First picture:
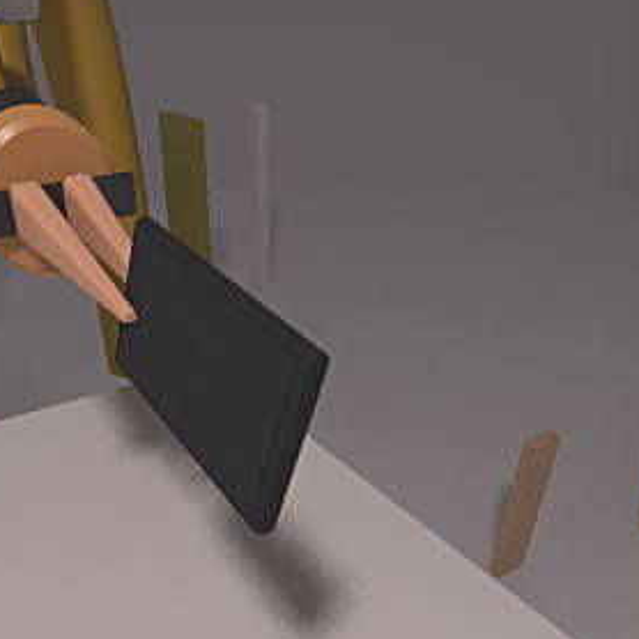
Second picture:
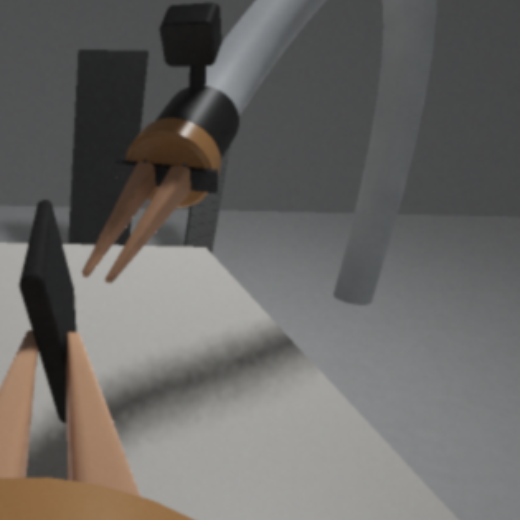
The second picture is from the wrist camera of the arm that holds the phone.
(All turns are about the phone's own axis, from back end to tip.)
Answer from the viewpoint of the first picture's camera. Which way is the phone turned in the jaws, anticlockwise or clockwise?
clockwise
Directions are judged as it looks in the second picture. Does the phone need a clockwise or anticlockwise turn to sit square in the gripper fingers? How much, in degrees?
clockwise, 17 deg
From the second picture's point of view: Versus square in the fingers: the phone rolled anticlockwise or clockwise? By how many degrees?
anticlockwise, 17 deg
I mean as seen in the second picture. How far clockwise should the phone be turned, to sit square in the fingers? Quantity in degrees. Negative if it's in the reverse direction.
17
